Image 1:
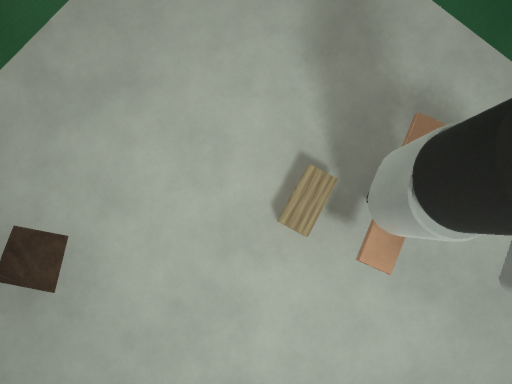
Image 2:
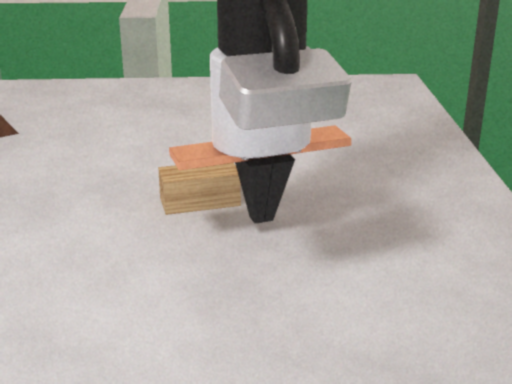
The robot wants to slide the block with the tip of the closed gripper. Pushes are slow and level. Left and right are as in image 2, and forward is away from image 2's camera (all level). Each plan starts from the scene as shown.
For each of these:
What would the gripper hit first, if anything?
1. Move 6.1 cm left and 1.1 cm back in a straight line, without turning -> Nothing
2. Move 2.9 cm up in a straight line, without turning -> Nothing
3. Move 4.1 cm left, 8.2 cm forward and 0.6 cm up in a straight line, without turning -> The block
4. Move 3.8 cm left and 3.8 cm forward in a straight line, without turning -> The block
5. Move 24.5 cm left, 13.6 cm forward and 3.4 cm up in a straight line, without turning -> The block
